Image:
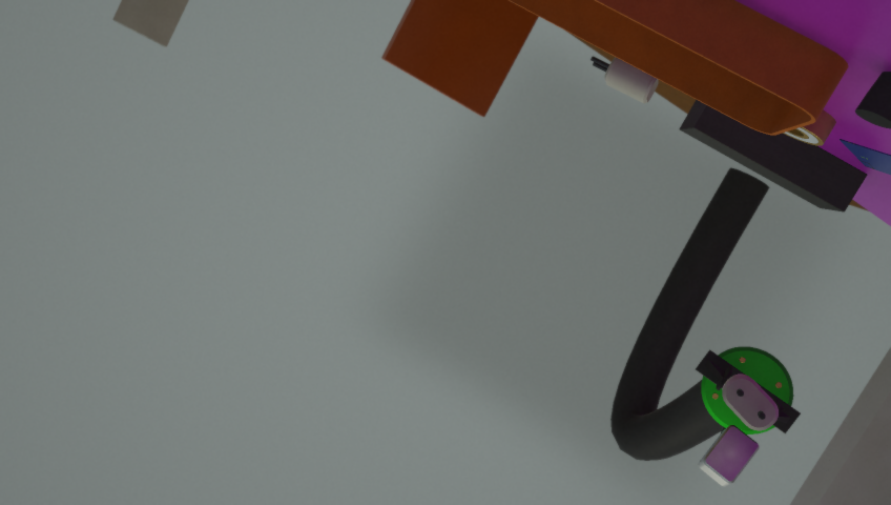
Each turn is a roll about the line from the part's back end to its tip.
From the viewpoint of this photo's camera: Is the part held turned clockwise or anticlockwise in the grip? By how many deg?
12° clockwise

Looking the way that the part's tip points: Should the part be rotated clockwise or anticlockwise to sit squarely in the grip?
Clockwise
